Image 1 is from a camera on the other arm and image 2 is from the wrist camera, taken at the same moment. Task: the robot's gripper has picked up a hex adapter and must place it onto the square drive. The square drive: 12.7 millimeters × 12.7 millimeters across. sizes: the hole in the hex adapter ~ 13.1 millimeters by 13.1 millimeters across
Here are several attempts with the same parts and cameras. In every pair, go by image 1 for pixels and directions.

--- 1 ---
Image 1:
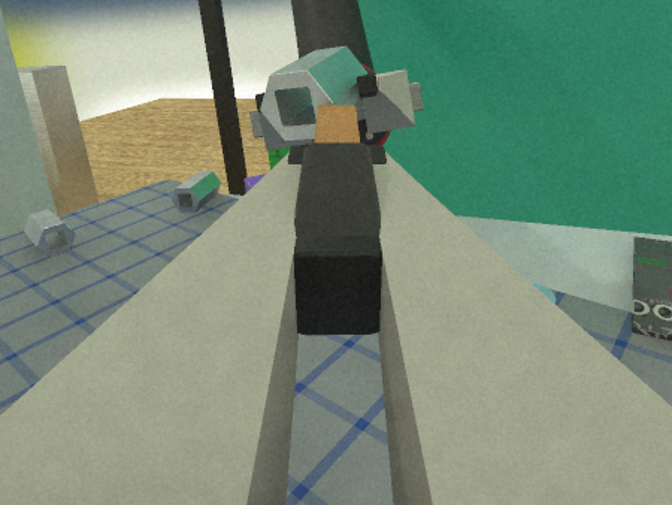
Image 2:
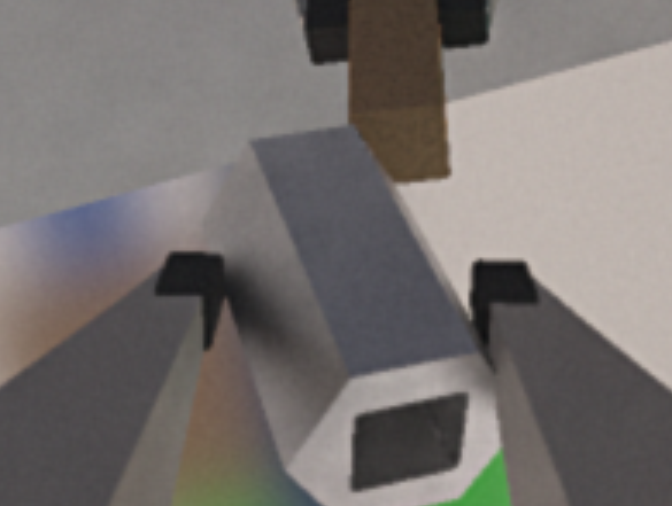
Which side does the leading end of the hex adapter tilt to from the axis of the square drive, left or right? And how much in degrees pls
Left, 18 degrees
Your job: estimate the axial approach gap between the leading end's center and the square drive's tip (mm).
4.3 mm

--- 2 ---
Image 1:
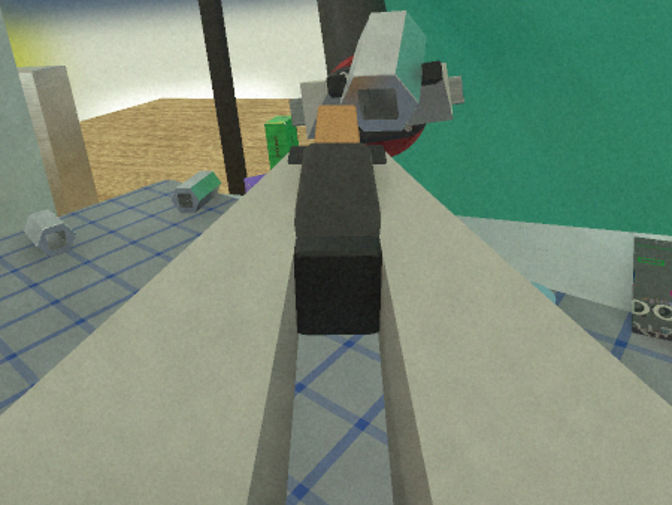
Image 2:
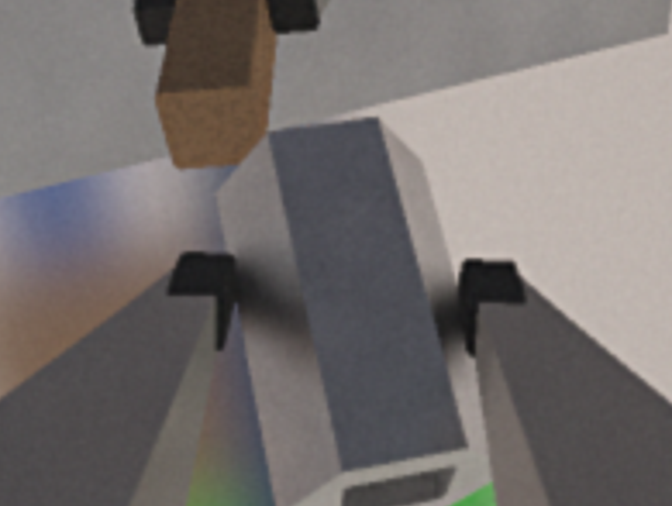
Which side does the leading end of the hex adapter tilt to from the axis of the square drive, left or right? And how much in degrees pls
Left, 13 degrees
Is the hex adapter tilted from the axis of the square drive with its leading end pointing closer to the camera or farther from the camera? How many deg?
Farther, 19 degrees
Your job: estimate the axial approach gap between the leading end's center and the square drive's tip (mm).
5.4 mm

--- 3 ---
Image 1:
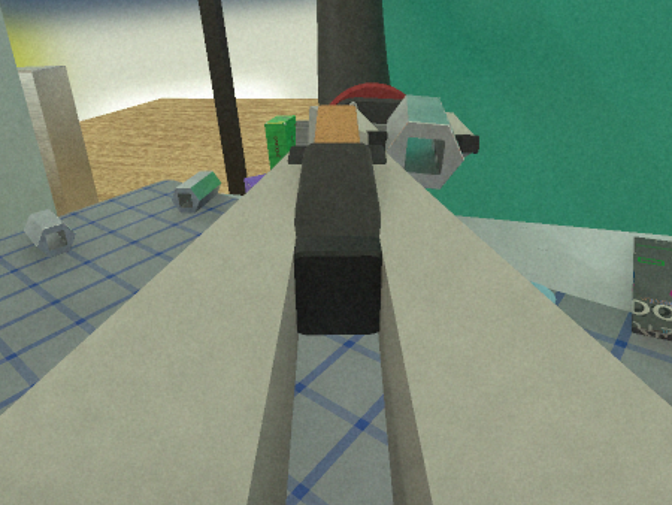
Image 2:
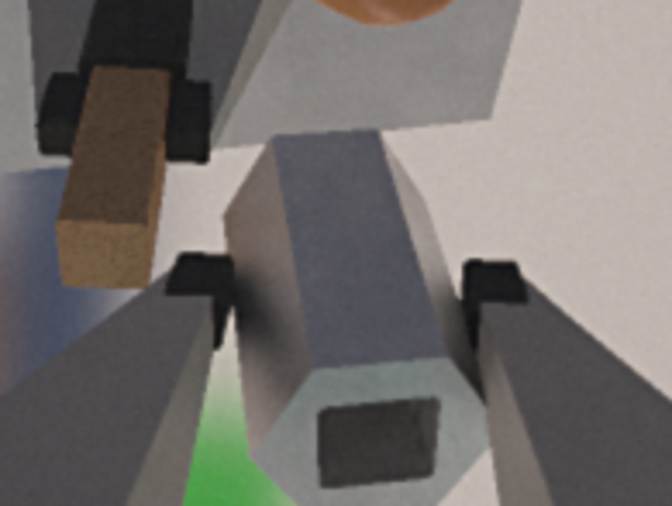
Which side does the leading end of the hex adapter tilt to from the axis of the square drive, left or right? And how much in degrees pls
Left, 5 degrees
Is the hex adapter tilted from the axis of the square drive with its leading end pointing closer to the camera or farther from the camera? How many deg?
Closer, 6 degrees
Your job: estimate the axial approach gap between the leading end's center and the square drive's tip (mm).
1.8 mm

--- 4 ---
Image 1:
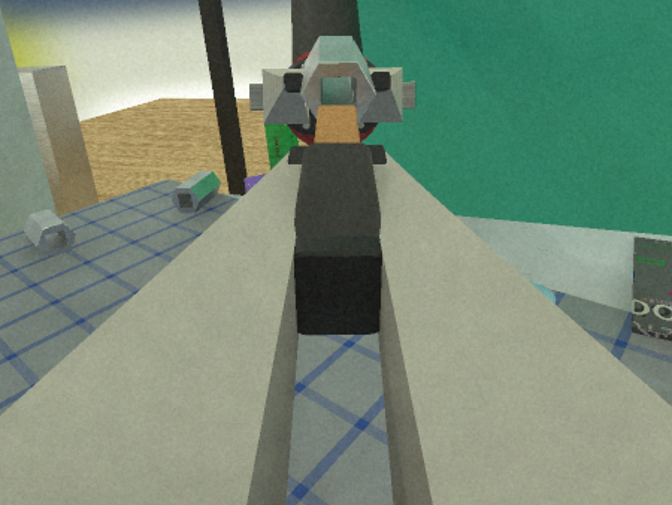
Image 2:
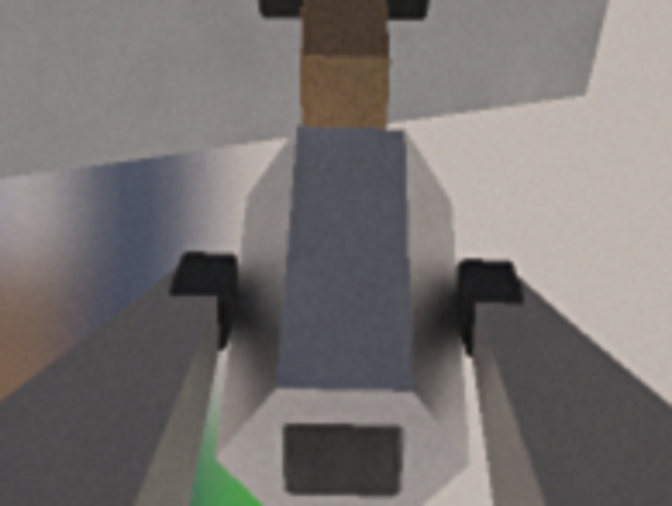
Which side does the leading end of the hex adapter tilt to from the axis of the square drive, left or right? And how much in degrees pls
Right, 1 degree
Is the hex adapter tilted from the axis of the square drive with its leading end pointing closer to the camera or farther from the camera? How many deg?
Farther, 2 degrees
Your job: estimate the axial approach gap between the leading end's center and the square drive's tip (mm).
17.5 mm
